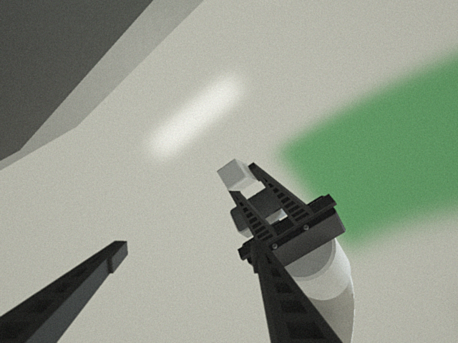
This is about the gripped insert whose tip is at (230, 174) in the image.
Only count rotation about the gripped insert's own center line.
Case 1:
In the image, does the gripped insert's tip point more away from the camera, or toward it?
toward

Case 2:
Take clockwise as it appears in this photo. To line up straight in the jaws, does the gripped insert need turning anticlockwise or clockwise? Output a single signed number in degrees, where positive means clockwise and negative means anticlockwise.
0

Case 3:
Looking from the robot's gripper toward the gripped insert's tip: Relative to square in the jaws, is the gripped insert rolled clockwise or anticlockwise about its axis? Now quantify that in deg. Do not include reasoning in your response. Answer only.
0 deg
